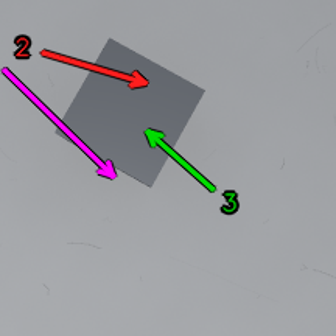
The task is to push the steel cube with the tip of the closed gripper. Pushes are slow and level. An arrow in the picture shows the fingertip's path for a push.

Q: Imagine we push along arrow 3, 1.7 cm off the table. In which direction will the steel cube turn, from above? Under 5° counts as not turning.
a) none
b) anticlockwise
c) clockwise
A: a
